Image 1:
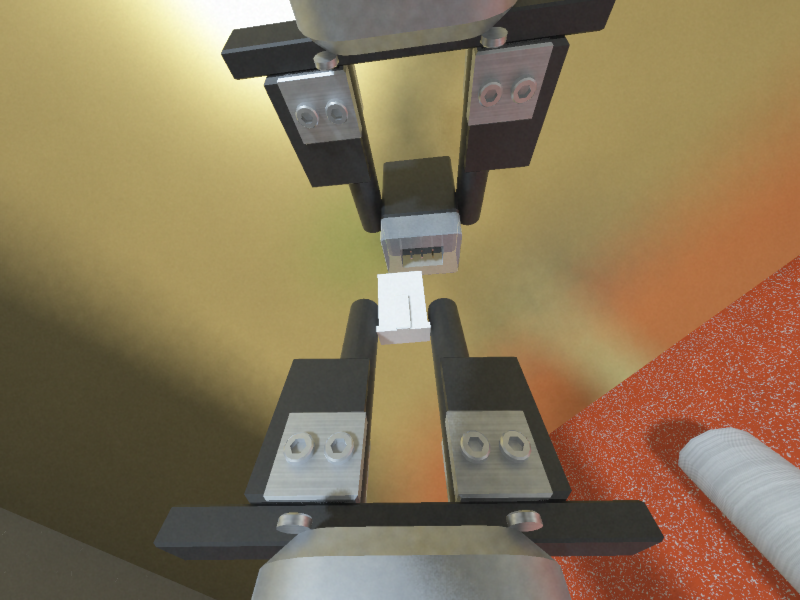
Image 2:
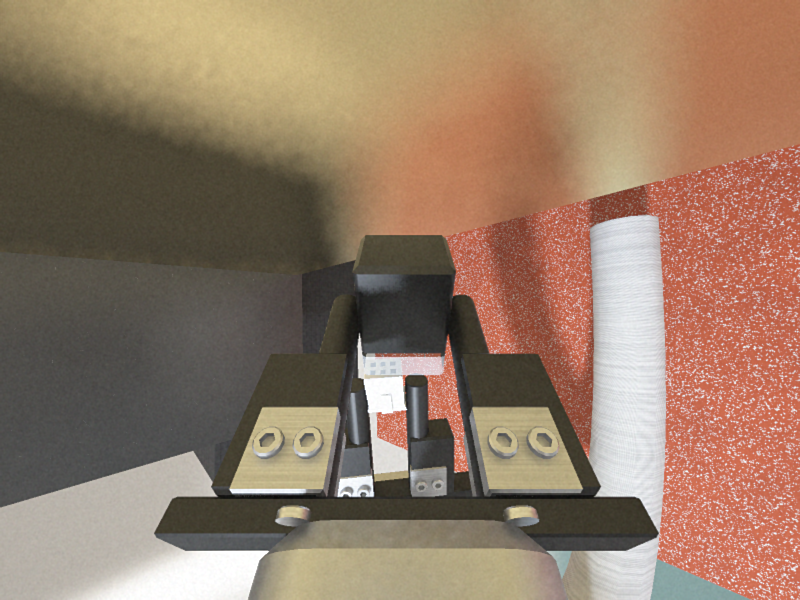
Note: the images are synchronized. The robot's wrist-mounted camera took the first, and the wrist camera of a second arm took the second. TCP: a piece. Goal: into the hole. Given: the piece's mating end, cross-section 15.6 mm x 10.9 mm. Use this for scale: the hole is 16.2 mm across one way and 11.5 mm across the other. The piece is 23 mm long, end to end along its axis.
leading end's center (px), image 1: [400, 280]
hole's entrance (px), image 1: [422, 257]
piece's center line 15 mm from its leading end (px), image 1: [403, 316]
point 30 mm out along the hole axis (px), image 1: [426, 328]
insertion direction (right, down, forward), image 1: [-0.01, -0.87, 0.50]
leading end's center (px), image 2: [382, 368]
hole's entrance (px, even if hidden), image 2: [403, 351]
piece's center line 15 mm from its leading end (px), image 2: [385, 390]
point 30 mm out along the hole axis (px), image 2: [403, 396]
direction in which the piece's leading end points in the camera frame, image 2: [-0.05, -0.81, -0.59]
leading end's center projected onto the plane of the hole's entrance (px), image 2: [382, 351]
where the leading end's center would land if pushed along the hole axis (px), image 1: [400, 259]
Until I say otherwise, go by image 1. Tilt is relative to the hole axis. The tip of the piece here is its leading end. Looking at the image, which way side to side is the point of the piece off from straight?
Left
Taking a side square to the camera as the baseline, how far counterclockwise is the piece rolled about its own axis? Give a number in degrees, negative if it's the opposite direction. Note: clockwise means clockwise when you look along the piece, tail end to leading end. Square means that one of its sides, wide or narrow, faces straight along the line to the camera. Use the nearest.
1
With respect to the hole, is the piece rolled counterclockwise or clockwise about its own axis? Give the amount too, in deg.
2° clockwise
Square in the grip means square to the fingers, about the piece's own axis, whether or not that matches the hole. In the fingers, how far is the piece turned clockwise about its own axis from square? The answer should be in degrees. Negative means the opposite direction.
-3
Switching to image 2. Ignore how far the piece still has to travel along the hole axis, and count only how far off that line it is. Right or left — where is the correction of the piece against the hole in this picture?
Right
